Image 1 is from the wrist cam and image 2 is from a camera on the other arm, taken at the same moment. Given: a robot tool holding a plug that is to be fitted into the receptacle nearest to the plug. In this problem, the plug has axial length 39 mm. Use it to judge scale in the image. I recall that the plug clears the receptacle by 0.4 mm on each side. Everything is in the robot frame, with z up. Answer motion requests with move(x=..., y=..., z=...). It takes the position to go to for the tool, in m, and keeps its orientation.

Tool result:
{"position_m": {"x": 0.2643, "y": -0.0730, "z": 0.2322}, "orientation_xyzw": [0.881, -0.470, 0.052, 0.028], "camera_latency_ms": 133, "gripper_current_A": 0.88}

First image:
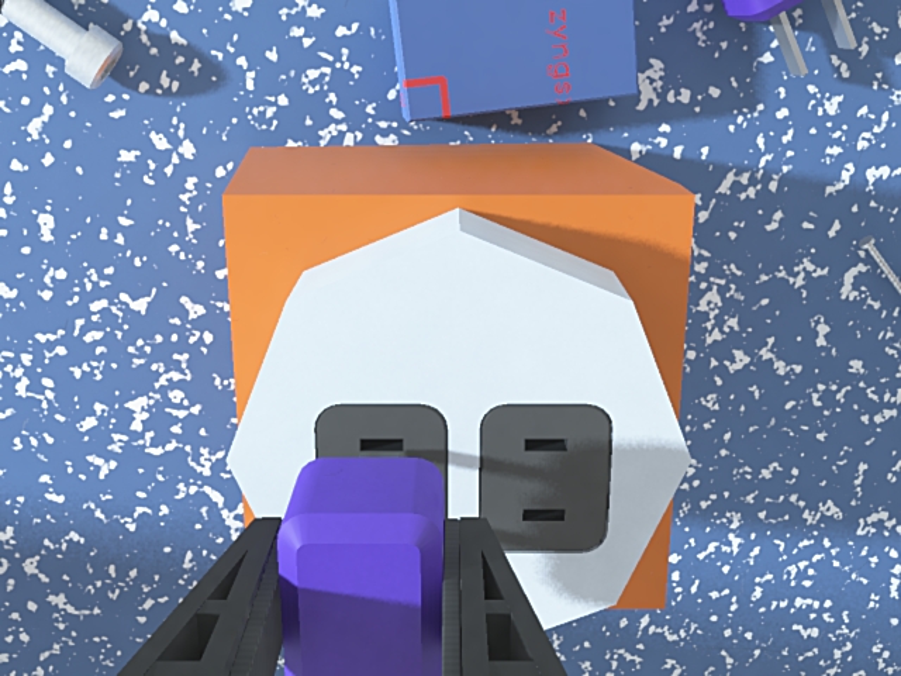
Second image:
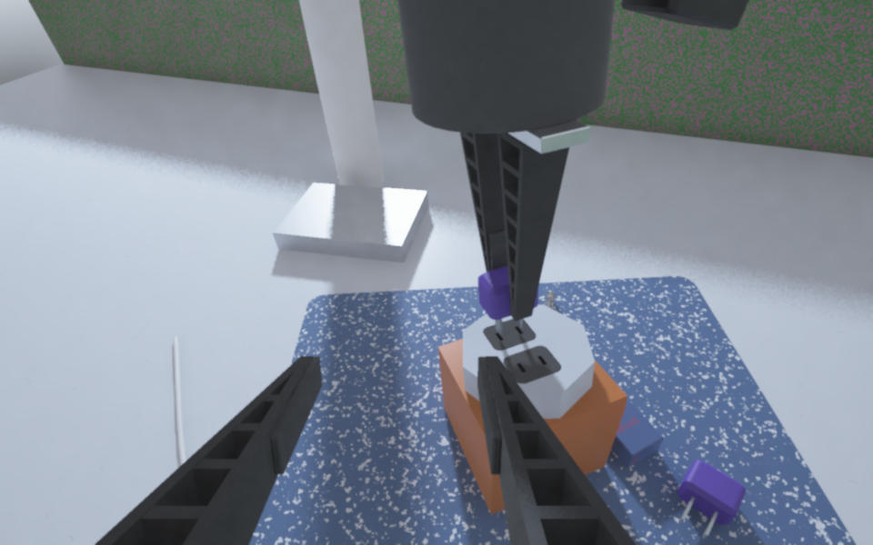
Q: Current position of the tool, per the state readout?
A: {"x": 0.2643, "y": -0.0730, "z": 0.2322}
